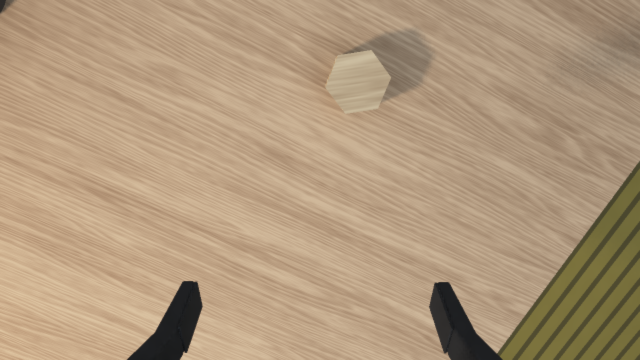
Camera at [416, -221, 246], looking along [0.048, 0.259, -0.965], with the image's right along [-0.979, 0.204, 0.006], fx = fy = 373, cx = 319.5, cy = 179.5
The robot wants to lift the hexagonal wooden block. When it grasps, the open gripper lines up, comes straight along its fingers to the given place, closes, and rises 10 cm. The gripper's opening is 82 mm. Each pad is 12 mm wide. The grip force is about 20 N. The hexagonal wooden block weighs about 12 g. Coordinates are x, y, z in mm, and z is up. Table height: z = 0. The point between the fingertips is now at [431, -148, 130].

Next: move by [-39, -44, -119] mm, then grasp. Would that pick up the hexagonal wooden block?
No.

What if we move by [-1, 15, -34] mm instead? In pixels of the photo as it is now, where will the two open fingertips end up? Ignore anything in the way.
[233, 279] and [415, 280]

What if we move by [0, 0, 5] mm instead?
[195, 302] and [435, 303]

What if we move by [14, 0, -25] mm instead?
[185, 266] and [380, 267]

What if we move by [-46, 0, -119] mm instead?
[323, 179] and [447, 180]
